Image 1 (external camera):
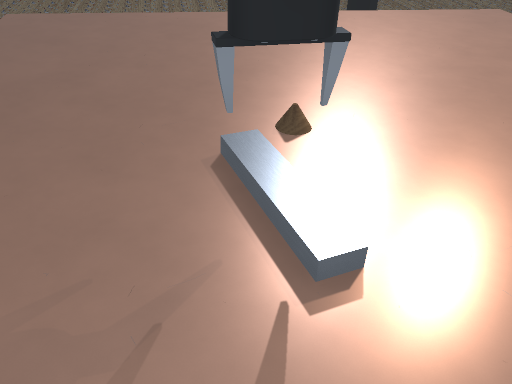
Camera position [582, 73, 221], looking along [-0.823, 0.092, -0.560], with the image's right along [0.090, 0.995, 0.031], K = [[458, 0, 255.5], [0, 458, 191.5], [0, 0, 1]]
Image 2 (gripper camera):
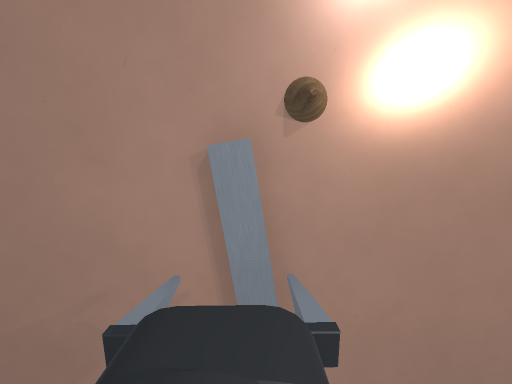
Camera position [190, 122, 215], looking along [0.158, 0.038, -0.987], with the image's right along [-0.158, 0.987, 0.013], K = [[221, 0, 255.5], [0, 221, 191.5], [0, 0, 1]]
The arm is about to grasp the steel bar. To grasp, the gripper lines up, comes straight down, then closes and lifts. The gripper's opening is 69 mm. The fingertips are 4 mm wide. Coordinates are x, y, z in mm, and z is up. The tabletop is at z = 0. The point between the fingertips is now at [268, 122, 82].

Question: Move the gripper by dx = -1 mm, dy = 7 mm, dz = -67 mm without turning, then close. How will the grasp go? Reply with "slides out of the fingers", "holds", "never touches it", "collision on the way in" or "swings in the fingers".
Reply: holds

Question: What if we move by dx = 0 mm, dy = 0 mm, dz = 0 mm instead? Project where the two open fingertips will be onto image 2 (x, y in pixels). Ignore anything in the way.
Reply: [181, 277] and [287, 276]
